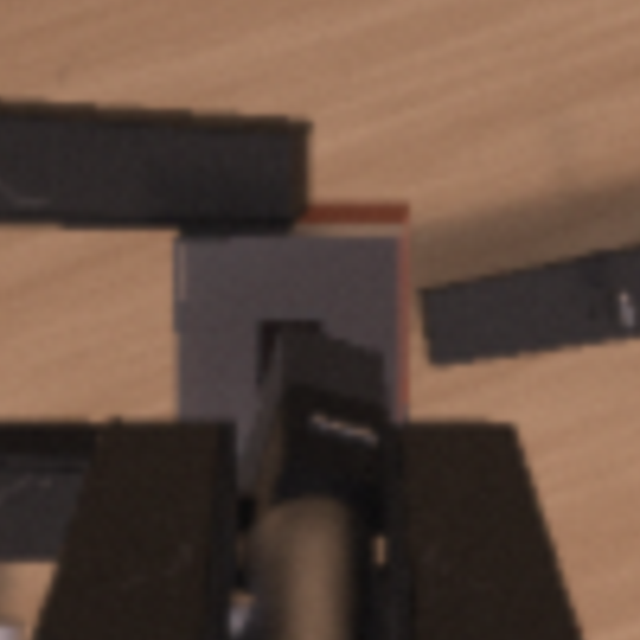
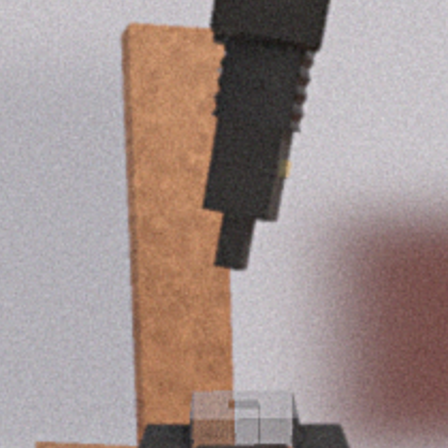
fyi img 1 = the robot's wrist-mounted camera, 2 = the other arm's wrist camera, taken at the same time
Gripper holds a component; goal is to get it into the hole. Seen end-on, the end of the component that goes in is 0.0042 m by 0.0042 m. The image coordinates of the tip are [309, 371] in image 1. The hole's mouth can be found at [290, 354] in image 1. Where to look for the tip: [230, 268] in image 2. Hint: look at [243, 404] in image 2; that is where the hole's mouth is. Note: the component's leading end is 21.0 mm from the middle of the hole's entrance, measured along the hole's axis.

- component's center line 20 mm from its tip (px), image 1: [308, 485]
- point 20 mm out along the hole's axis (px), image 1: [277, 399]
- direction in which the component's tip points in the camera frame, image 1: [0.01, -0.36, 0.93]
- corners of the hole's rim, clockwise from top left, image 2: [228, 400], [258, 399], [259, 408], [228, 408]
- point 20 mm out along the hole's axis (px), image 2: [243, 276]
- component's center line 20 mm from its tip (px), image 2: [254, 134]
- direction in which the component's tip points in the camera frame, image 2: [-0.18, 0.95, 0.25]
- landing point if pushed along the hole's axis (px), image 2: [230, 400]
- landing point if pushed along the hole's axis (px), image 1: [320, 326]
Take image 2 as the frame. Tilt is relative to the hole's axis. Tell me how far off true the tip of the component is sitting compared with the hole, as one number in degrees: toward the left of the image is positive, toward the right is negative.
11°
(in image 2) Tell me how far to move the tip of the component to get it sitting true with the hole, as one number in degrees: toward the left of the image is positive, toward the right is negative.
-11°
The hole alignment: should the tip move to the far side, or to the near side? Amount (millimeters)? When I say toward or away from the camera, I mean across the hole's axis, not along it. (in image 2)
2.1 mm to the near side
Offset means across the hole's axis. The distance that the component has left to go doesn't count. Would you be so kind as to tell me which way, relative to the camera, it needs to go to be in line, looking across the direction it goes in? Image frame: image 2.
Toward the camera
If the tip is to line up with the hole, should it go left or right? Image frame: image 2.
right
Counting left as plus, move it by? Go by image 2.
-2.0 mm
